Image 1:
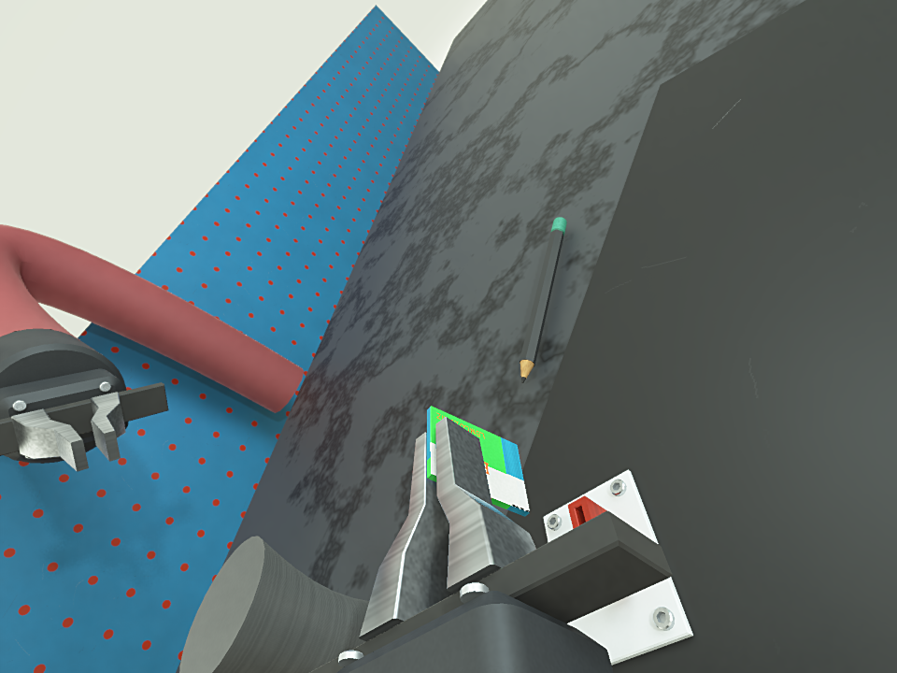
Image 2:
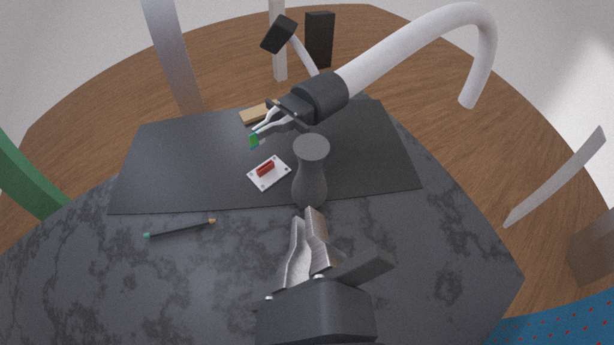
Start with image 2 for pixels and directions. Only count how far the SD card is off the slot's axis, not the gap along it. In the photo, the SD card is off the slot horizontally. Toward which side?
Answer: The left side

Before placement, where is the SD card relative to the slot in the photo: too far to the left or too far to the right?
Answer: It's too far to the left.

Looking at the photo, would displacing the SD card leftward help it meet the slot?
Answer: No

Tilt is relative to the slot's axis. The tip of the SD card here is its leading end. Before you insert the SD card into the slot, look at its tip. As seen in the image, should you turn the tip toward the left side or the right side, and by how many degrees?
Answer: The right side, 5 degrees

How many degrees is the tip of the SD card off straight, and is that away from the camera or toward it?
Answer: 9°, away from the camera

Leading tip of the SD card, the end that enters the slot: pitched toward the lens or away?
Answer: Away

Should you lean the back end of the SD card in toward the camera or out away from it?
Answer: away

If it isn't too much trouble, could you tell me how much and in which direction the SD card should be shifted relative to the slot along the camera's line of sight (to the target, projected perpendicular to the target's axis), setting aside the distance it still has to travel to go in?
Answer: 5.6 mm toward the camera
